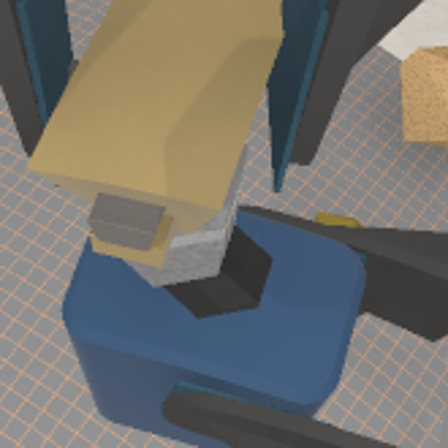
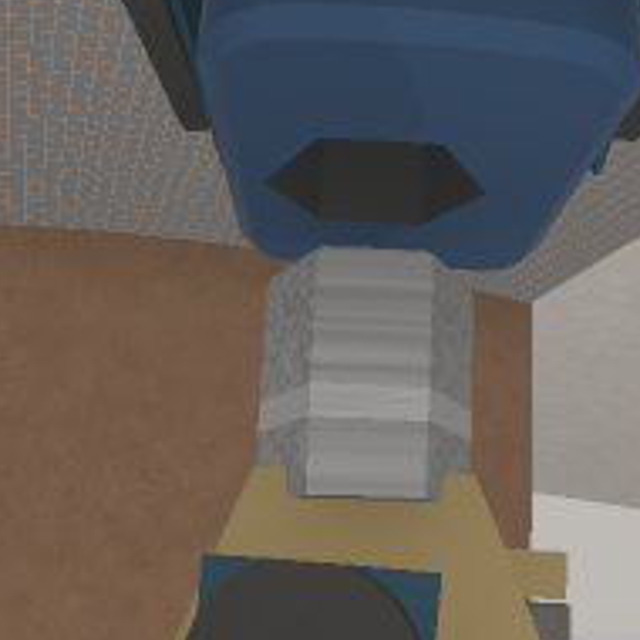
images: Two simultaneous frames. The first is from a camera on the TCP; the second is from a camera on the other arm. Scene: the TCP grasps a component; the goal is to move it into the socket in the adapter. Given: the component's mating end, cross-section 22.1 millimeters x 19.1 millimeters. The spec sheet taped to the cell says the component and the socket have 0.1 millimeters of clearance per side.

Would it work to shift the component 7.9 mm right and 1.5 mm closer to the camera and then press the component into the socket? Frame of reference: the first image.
Yes. It's already straight, so go ahead.

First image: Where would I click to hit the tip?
(172, 237)

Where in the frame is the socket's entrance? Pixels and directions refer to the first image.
(214, 267)

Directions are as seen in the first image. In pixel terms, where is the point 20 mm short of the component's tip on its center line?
(173, 175)

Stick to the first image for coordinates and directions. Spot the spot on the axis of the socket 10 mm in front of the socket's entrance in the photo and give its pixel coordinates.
(218, 242)

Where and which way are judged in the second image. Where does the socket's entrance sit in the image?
(375, 185)

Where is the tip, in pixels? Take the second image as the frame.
(371, 279)

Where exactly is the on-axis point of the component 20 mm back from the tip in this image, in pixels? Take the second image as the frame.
(363, 460)

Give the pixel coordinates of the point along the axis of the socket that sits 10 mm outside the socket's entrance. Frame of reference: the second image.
(371, 274)

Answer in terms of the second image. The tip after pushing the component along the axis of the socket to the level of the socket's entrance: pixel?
(374, 216)

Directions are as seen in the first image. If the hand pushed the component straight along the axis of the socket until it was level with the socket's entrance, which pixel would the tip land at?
(172, 257)

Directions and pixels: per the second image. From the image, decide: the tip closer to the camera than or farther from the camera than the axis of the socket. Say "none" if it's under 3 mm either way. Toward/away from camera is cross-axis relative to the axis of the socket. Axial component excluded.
farther
